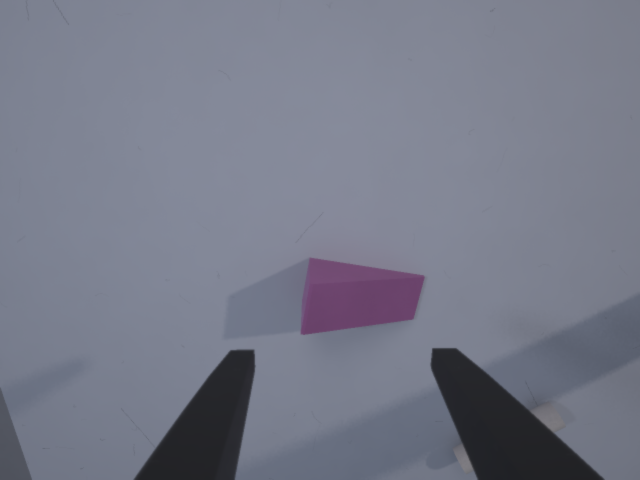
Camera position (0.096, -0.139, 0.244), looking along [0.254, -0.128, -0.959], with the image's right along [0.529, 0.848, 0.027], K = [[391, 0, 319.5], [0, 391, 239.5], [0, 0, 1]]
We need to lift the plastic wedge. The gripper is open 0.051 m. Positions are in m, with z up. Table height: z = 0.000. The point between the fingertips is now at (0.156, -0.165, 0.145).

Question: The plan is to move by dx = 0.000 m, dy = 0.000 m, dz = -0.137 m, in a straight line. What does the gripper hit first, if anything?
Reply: Nothing

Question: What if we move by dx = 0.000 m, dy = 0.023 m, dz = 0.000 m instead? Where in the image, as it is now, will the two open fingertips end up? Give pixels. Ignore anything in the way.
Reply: (323, 319) and (503, 318)

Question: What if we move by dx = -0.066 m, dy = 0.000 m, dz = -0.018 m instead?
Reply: (131, 153) and (308, 154)
